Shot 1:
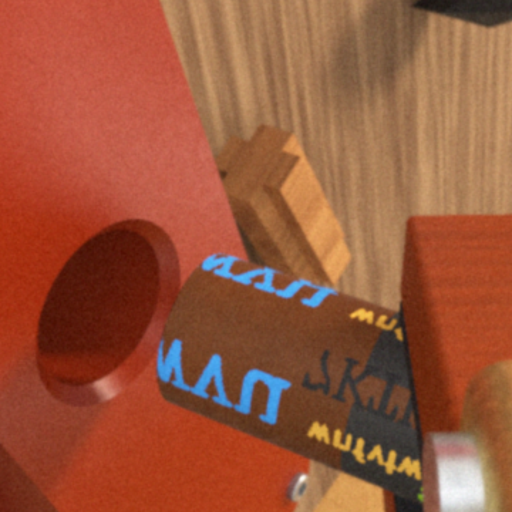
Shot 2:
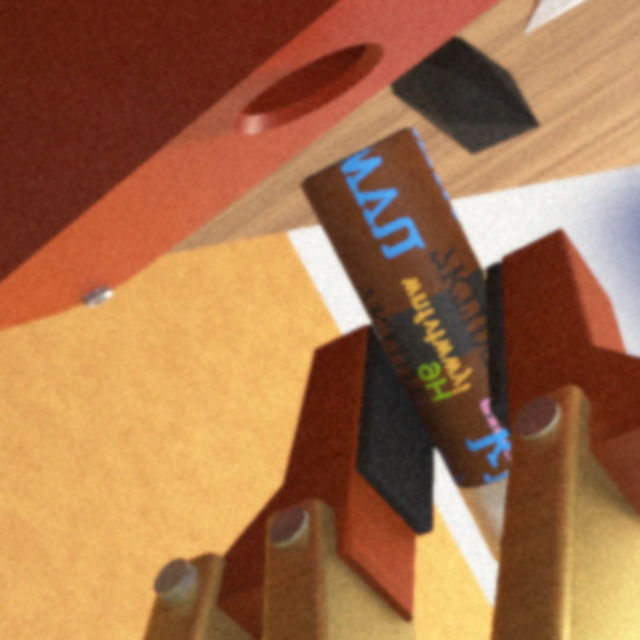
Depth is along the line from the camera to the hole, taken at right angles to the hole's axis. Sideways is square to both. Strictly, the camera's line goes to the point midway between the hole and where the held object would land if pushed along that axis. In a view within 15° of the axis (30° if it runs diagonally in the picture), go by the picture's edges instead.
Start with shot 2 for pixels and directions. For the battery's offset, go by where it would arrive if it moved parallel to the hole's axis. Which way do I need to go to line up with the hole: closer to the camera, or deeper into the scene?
Closer to the camera.
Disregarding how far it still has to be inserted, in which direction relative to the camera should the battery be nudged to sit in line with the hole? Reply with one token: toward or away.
toward
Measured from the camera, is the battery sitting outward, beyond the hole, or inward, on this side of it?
Outward
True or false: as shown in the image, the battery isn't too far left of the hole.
True
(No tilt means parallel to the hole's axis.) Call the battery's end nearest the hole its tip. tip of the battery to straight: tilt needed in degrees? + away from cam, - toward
+11°
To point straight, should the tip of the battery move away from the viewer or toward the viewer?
away
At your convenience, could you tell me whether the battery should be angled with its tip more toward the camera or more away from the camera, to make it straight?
Away
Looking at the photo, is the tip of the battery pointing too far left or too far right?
It's pointing too far right.
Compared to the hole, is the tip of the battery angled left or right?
Right.
